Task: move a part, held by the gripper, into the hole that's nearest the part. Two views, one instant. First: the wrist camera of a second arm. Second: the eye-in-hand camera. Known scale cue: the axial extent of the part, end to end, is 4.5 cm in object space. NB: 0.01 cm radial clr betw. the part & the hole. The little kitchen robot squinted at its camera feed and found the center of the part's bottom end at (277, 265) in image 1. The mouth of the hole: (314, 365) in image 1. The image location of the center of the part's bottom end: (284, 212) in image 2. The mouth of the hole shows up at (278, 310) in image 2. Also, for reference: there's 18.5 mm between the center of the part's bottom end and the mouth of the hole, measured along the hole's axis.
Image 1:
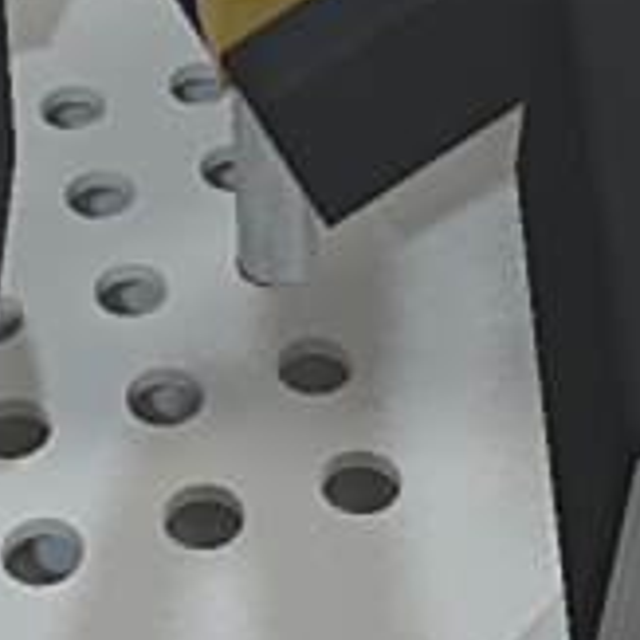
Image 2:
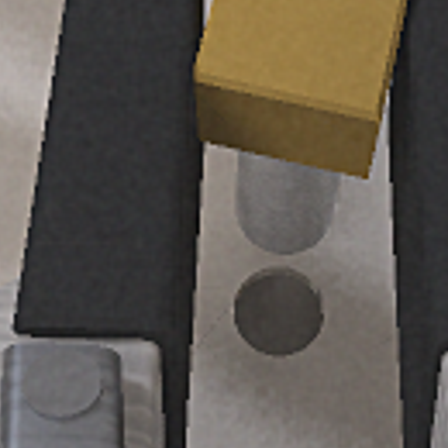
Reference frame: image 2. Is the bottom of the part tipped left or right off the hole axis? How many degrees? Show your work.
Bottom at (284, 212)
30 mm back along its center line: (297, 91)
If it were straight, that would be at (289, 91)
The difference has a component of 8.0 px right
At about 12.75 px/mm, that's 8.0 / 12.75 = 0.6 mm
Its tail end leans asin(0.6 / 30) = 1° that way, so its bottom points left
So: left, 1 deg
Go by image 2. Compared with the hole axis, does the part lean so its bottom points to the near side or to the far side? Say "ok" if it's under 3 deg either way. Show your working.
Bottom at (284, 212)
30 mm back along its center line: (297, 91)
If it were straight, that would be at (289, 91)
The difference has a component of 1.1 px to the far side
At about 11.82 px/mm, that's 1.1 / 11.82 = 0.1 mm
Its tail end leans asin(0.1 / 30) = 0° that way
So: ok
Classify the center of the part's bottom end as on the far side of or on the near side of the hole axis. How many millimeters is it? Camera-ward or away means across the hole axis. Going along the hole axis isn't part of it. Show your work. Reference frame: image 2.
Image 2: bottom at (284, 212), hole at (278, 310)
Image 1: bottom at (277, 265), hole at (314, 365)
Let g be the gap along the axis, d the offset away from image 2's camera, and s the offset to the right in image 2
s ≈ 0.1 mm
In image 2 it looks 9.1 mm out along the axis: 0.26 g + 0.97 d = 9.1
In image 1 it looks 11.3 mm out along the axis: 0.68 g - 0.29 d + 0.67 s = 11.3
Solving: g = 18.4 mm, d = 4.4 mm
So: far side, 4.4 mm
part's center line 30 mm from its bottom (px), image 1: (272, 59)
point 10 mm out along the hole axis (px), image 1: (314, 307)
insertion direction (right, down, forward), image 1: [0.04, 0.80, 0.60]
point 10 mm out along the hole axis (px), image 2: (280, 283)
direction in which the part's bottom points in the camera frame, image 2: [0.00, 0.44, 0.90]
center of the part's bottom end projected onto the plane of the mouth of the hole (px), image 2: (281, 268)
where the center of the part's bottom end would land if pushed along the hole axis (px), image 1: (279, 376)
